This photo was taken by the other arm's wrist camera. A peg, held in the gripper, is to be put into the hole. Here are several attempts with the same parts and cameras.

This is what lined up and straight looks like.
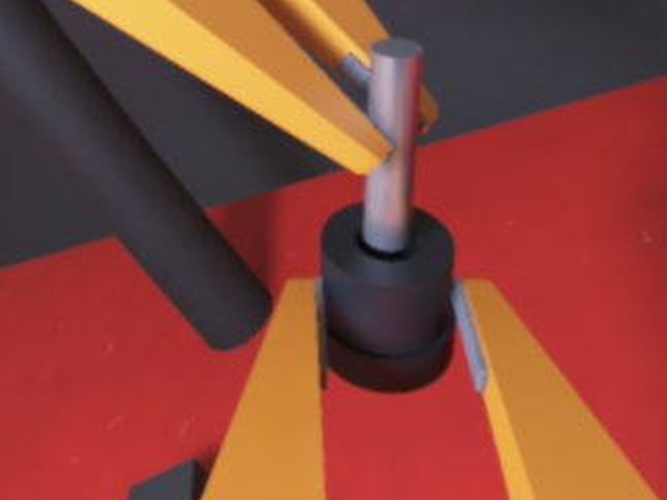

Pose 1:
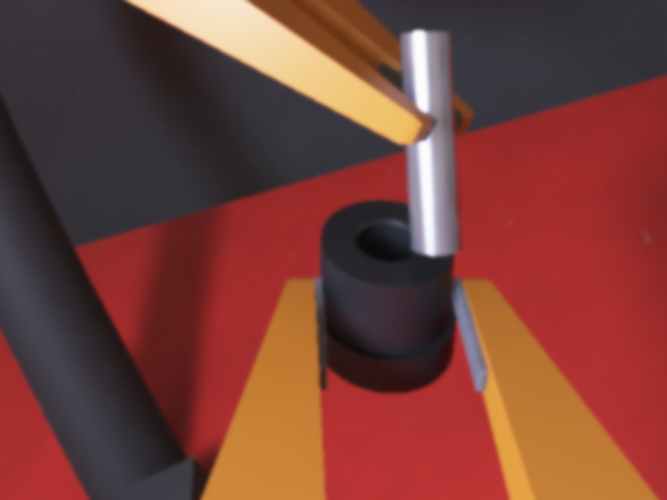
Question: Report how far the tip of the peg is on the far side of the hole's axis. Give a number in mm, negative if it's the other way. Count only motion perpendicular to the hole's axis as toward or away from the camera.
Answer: -5.8
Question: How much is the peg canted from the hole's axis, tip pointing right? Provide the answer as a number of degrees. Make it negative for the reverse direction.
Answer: +7

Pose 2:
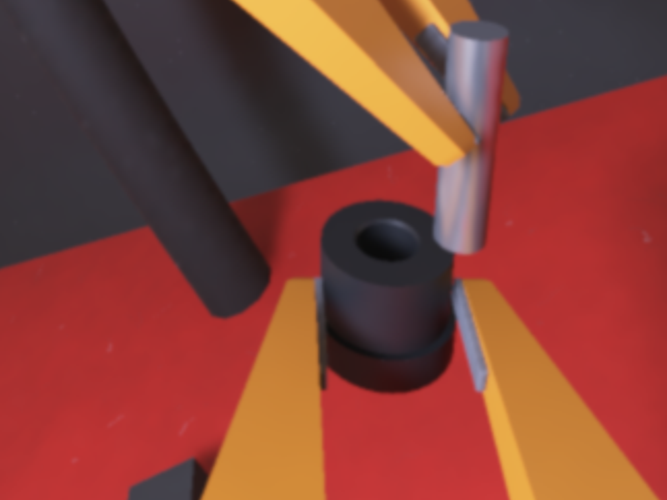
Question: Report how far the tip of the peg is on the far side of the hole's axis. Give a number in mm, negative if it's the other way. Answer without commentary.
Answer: -6.8
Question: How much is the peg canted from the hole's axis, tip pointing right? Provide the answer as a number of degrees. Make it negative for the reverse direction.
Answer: 0

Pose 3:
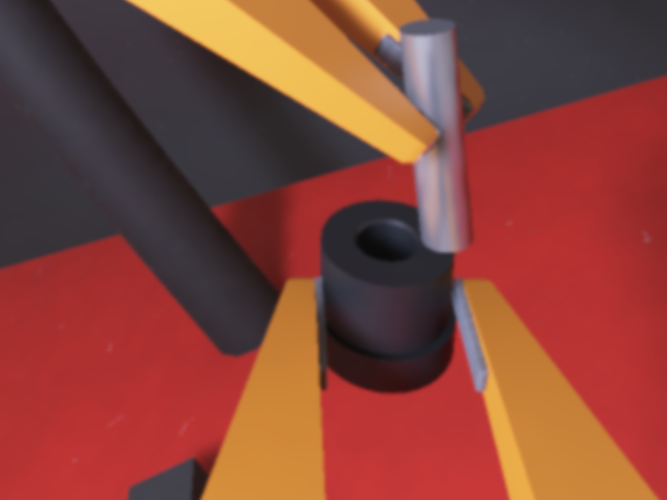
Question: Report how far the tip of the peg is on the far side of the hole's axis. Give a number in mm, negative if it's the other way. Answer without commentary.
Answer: -7.0
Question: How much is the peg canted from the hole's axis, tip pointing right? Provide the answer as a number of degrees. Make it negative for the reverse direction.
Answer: +9

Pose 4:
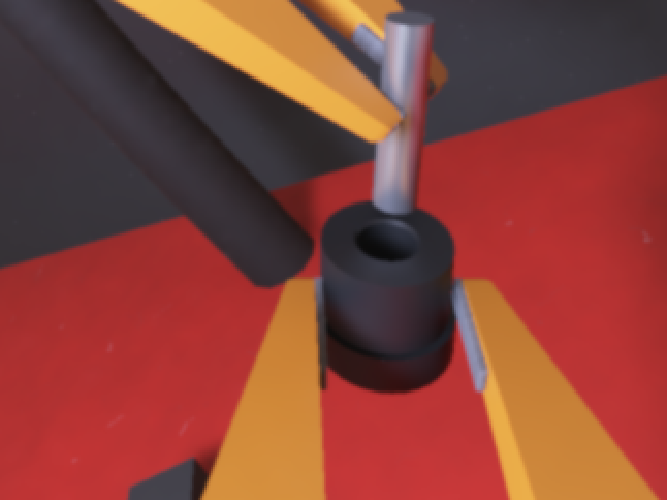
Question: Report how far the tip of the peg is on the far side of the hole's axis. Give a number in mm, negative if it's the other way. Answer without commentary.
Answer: +9.2
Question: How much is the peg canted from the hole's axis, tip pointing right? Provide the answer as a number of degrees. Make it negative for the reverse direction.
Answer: -1

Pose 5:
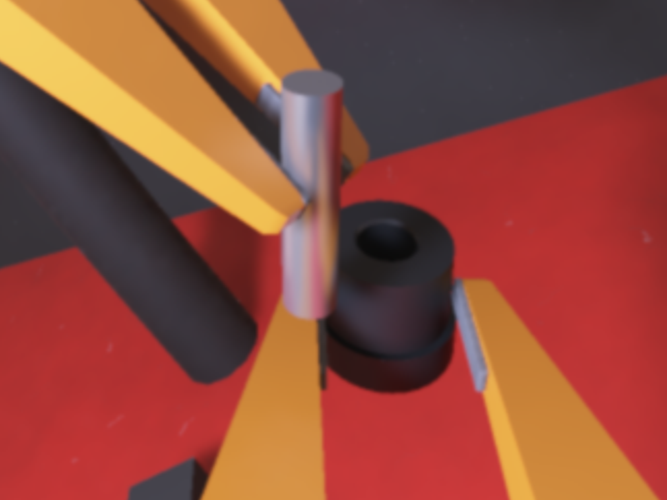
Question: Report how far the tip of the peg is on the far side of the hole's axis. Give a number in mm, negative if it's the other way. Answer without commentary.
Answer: -22.4
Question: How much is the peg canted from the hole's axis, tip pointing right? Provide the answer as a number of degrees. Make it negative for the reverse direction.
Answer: 0

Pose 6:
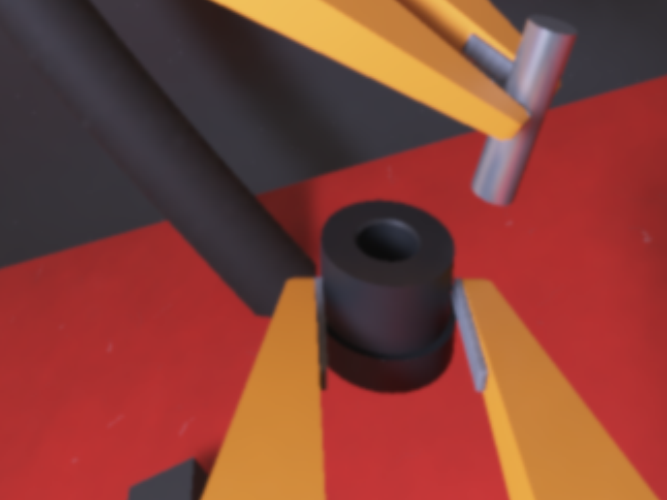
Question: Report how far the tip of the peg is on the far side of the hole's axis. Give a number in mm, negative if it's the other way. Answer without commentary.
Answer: +20.8
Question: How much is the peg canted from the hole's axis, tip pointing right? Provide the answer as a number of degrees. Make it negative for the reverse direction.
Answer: -11

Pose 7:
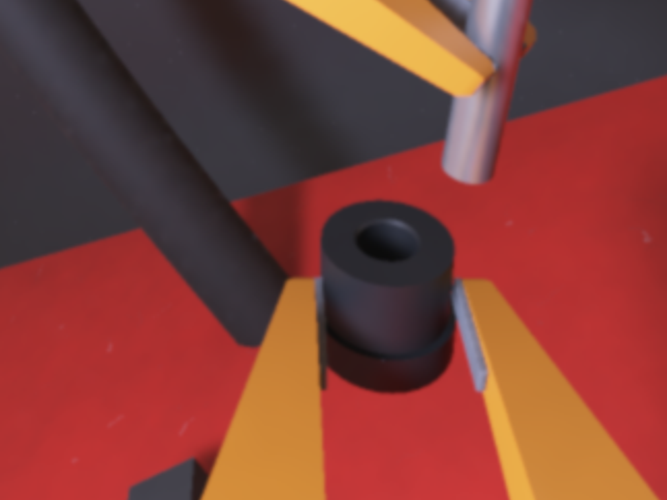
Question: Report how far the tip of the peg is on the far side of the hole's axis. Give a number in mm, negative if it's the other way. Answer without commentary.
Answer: -2.8
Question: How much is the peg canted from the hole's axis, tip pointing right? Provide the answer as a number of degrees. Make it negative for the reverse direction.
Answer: -5
